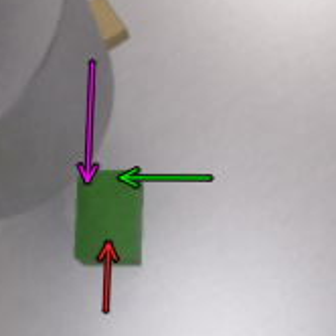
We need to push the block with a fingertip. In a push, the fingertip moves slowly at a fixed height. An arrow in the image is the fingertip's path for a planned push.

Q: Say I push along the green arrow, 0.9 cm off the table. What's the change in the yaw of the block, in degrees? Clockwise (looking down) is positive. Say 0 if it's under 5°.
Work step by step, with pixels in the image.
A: The push goes from [210, 178] to [121, 177].
In the image, it goes mostly left.
The center of mass is at [110, 218].
The push's line passes above the center of mass.
Pushing left, above the center of mass, turns it counterclockwise.
Answer: -38
